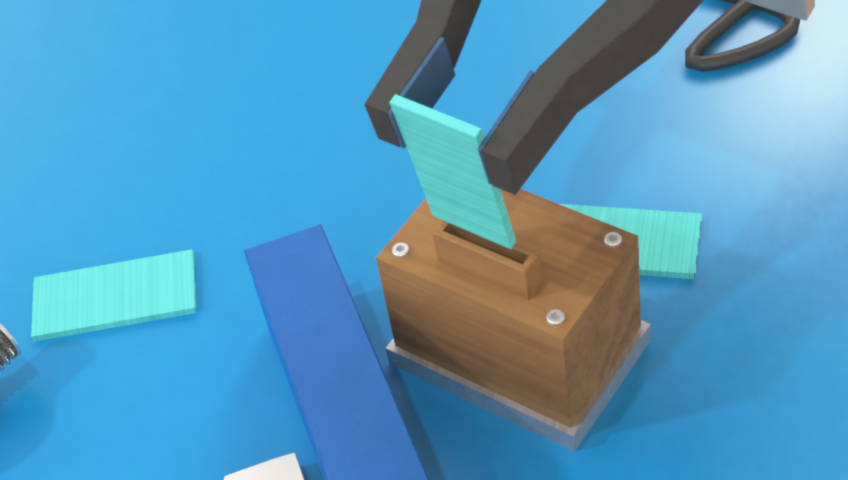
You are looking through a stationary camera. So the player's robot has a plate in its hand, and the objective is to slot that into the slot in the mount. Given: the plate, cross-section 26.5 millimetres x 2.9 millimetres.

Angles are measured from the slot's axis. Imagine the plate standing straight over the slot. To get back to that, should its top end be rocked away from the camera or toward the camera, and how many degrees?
Away from the camera, 9 degrees.
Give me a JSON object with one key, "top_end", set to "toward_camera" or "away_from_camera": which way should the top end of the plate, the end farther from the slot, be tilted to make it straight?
{"top_end": "away_from_camera"}
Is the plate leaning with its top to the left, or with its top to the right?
Top to the left
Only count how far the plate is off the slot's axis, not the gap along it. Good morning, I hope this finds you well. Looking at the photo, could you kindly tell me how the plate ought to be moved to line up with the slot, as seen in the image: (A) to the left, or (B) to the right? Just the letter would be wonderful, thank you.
B
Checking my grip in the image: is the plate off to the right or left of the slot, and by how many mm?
Left, 2.6 mm
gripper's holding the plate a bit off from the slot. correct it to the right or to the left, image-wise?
to the right
